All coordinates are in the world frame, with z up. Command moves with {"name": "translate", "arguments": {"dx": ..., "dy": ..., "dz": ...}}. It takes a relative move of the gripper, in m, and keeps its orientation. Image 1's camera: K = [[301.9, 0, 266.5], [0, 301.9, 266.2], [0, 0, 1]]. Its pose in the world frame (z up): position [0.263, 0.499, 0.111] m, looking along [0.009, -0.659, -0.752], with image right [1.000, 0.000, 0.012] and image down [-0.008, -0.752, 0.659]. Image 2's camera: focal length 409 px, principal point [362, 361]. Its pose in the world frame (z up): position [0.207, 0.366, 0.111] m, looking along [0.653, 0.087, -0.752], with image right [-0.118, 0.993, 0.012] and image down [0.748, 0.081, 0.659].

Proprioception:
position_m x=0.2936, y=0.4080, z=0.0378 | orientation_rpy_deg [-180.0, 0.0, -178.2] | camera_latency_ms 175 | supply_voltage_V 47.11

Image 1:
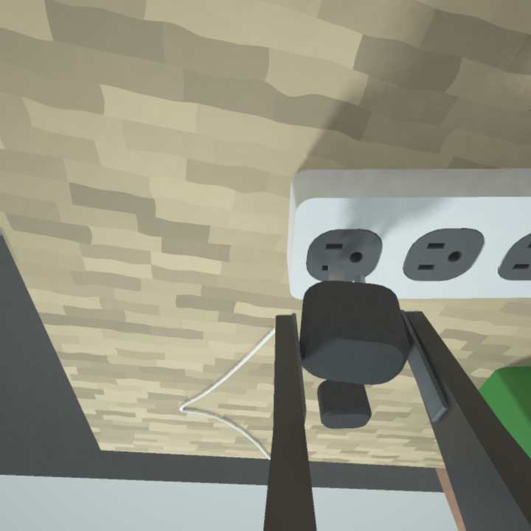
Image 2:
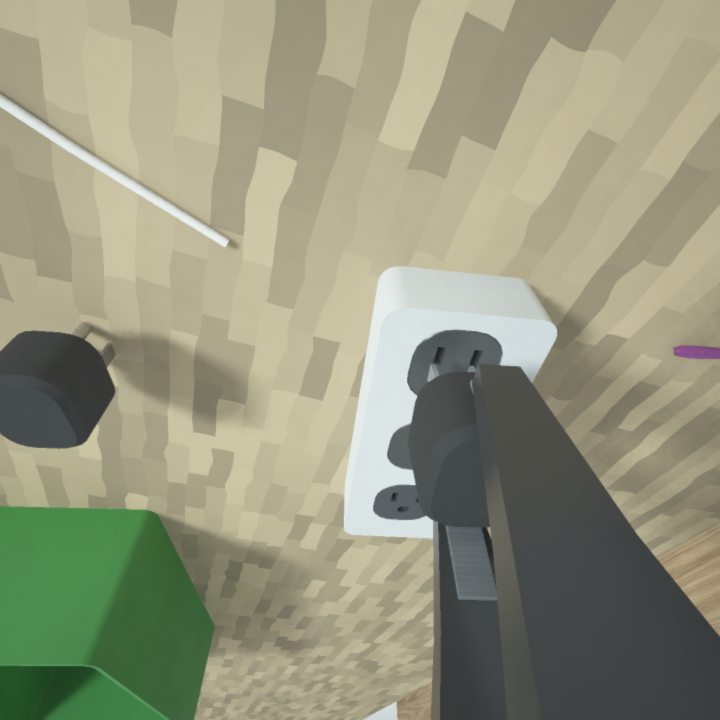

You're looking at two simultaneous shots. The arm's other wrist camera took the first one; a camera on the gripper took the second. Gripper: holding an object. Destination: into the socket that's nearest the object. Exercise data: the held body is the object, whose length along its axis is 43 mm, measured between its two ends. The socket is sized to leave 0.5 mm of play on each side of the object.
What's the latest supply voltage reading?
47.11 V
